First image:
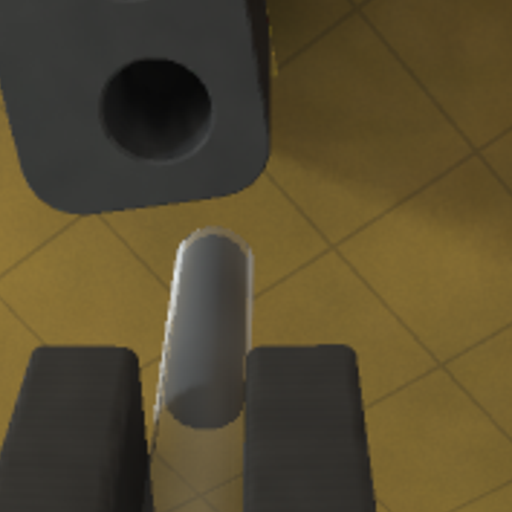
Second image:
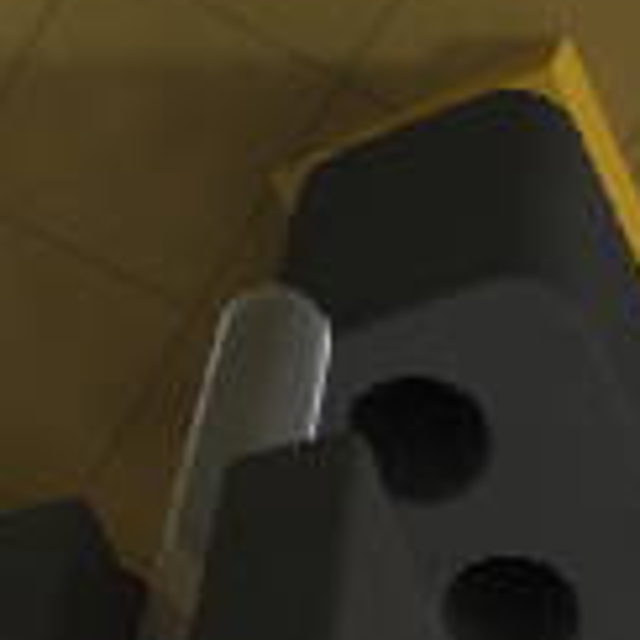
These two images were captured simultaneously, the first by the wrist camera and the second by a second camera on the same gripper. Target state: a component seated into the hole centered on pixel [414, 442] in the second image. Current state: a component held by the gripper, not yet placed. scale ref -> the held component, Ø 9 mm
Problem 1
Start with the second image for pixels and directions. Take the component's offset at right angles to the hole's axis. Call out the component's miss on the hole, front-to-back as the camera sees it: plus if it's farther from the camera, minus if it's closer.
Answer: -12 mm
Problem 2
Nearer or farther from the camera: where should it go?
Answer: farther
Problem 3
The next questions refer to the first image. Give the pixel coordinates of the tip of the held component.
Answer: [215, 257]
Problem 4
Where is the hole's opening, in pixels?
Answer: [156, 111]
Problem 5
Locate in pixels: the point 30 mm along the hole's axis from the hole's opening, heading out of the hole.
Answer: [127, 236]
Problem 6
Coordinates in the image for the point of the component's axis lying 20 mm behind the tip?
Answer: [207, 354]
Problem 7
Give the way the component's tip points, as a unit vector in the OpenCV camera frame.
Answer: [-0.03, -0.31, 0.95]
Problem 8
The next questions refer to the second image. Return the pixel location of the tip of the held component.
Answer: [275, 330]
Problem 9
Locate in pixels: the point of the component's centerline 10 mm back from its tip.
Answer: [261, 396]
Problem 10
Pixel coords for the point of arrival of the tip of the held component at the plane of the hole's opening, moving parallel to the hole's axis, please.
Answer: [282, 298]
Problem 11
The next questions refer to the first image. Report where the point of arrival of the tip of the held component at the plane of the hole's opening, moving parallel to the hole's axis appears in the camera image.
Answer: [216, 235]
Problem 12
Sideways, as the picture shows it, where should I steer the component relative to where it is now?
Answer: Further left
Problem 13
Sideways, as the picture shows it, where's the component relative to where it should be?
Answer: Too far right
